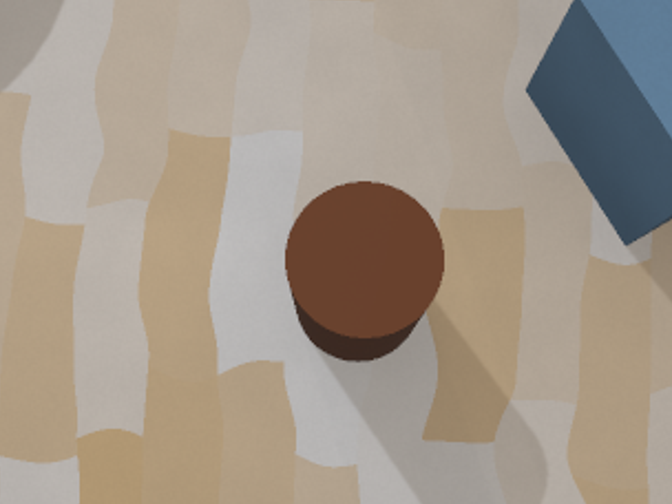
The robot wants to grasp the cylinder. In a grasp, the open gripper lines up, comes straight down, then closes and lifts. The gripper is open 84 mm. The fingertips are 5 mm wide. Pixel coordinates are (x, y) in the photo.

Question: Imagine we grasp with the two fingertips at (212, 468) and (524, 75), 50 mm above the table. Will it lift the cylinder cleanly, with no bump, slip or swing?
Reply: No.
